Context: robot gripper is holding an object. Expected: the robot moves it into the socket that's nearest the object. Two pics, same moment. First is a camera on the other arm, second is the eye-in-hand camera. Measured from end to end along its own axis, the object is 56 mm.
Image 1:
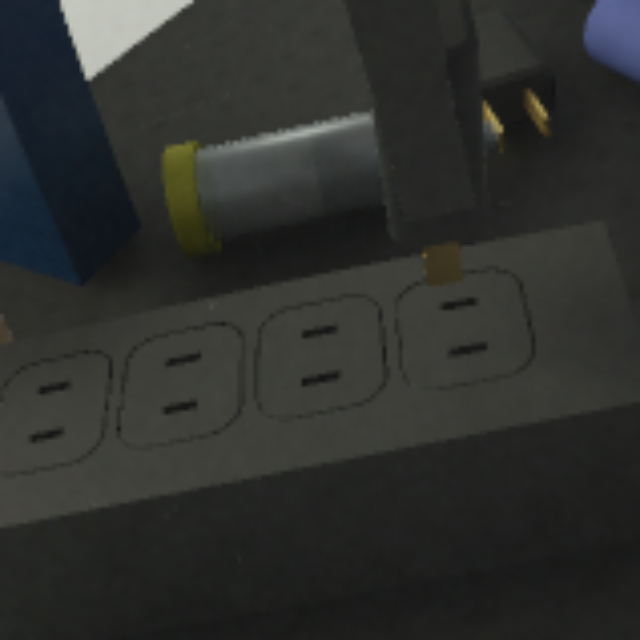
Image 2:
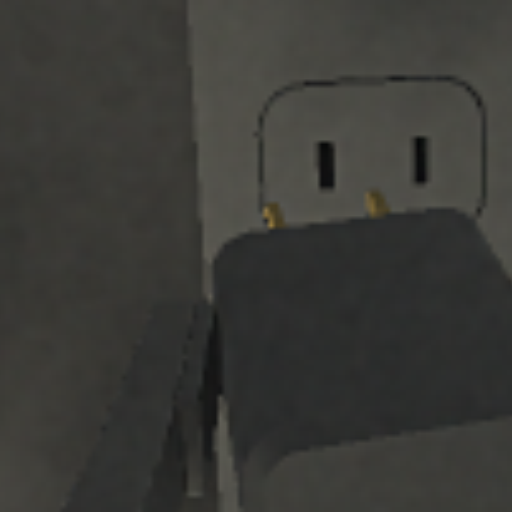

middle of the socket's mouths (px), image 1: (463, 326)
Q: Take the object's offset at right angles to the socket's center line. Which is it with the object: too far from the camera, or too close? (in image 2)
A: Too far from the camera, 1.2 mm.
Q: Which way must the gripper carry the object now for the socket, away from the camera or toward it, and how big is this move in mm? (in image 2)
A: Toward the camera, 1.2 mm.
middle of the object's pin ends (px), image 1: (440, 257)
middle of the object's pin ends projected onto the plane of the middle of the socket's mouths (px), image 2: (321, 177)
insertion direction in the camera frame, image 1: [0.06, 0.67, 0.74]
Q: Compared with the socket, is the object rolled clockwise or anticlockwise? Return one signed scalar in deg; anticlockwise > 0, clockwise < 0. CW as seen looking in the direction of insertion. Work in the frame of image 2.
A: 0
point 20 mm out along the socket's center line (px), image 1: (446, 241)
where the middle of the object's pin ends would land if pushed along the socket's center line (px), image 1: (450, 303)
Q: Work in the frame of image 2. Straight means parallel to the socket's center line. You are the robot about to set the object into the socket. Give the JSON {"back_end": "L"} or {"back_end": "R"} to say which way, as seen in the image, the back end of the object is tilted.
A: {"back_end": "R"}
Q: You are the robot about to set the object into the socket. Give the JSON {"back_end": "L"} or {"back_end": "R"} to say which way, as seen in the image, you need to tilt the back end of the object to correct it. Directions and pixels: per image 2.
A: {"back_end": "L"}
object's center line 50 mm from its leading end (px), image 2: (413, 457)
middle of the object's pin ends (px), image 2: (324, 219)
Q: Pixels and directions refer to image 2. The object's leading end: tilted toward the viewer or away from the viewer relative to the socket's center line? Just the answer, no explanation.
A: away
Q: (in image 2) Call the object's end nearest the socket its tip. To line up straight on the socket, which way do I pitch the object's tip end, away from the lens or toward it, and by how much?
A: Toward the lens, 3°
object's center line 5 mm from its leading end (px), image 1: (438, 237)
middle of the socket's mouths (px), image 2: (373, 163)
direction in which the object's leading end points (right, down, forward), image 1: [-0.03, 0.59, 0.81]
